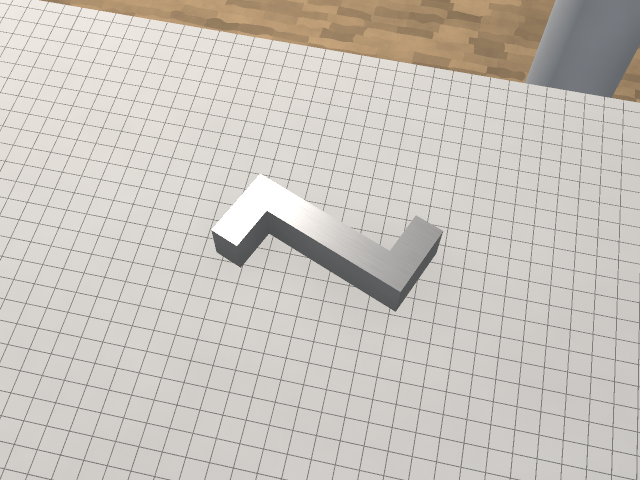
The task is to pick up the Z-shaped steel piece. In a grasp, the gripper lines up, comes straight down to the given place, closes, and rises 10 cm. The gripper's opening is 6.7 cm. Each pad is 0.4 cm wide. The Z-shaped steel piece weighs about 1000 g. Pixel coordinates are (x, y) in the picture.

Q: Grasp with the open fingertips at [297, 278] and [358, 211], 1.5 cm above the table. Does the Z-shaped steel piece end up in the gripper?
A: Yes
